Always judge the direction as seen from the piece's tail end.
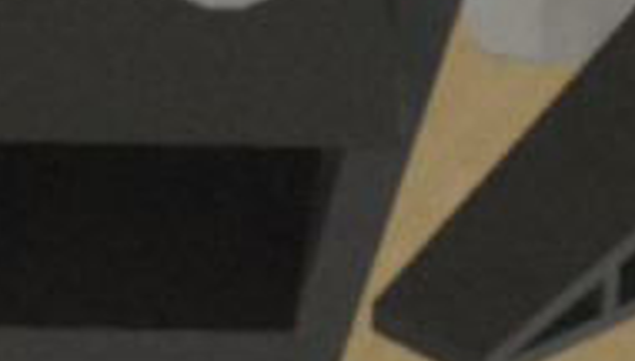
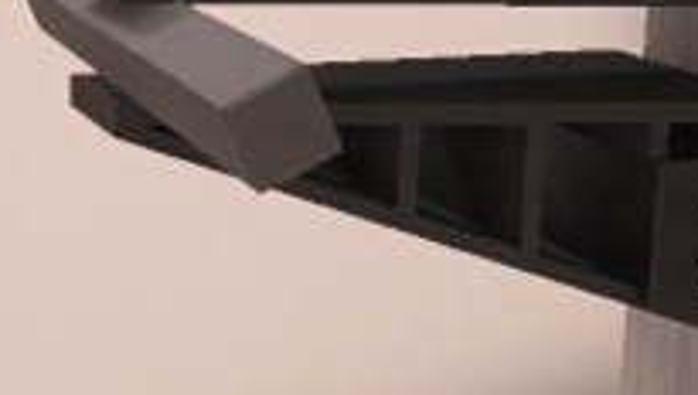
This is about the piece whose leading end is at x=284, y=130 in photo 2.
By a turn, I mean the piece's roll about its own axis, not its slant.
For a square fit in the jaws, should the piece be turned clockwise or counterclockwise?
Counterclockwise

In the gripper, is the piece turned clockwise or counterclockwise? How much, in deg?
27 deg clockwise
